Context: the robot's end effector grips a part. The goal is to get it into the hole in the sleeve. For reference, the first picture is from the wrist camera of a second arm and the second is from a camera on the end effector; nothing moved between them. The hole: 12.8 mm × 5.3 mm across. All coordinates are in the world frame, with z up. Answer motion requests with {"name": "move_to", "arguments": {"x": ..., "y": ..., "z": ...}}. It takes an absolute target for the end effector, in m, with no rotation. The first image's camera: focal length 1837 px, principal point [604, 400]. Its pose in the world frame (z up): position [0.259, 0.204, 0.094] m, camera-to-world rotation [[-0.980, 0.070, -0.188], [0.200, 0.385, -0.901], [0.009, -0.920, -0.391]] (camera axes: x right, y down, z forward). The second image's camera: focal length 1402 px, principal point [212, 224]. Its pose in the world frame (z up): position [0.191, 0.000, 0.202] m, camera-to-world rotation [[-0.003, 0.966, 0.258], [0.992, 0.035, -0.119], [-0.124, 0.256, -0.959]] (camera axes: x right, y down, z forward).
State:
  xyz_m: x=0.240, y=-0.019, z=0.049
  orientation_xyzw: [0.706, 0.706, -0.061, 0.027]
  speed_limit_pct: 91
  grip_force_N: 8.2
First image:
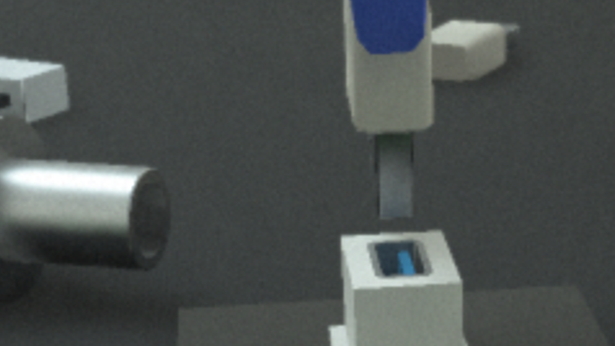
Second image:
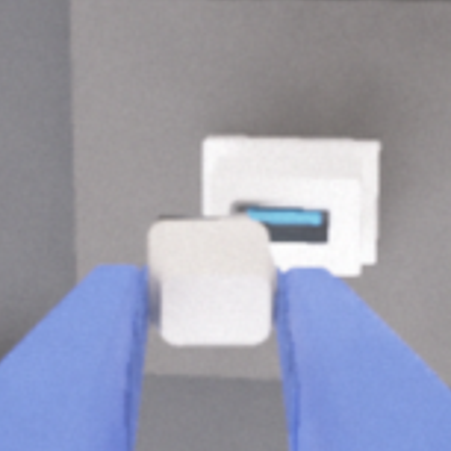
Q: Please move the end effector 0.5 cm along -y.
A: {"name": "move_to", "arguments": {"x": 0.240, "y": -0.024, "z": 0.049}}
